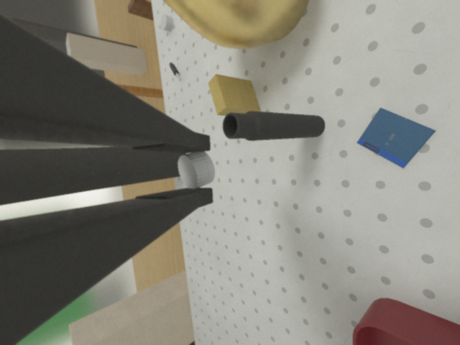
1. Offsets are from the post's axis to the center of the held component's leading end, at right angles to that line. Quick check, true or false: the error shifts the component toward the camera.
False
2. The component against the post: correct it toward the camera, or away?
toward the camera
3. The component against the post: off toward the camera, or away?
away
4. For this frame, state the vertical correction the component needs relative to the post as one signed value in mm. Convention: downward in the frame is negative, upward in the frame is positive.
+24.3 mm
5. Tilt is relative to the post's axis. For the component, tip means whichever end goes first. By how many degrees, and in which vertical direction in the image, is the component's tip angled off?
9° up
